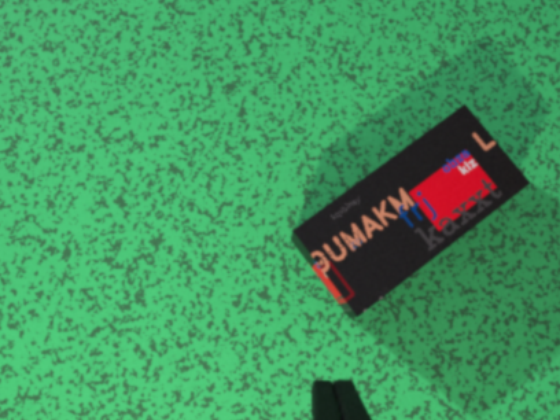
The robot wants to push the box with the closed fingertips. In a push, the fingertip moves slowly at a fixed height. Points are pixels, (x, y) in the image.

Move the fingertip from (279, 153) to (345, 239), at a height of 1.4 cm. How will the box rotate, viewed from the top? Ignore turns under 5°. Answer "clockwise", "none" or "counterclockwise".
counterclockwise
